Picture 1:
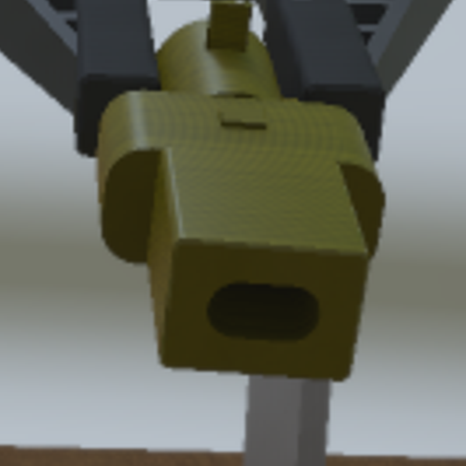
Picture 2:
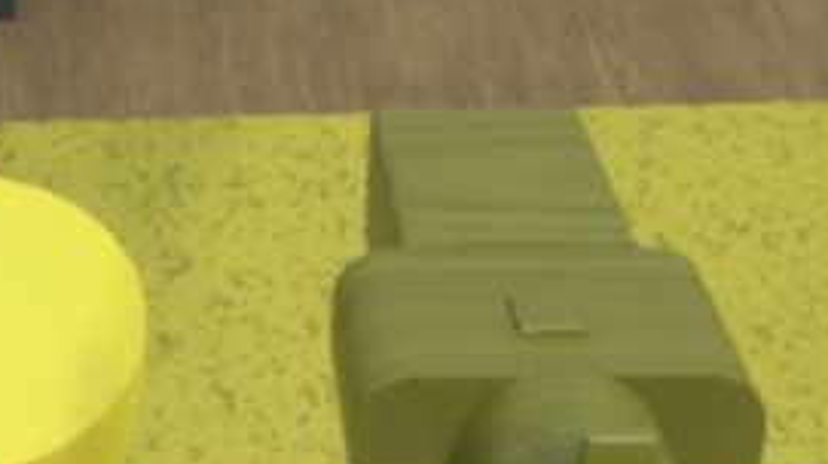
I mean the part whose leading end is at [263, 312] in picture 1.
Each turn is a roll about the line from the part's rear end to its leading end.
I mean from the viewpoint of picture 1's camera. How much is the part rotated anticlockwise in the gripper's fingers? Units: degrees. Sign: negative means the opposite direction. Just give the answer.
-2
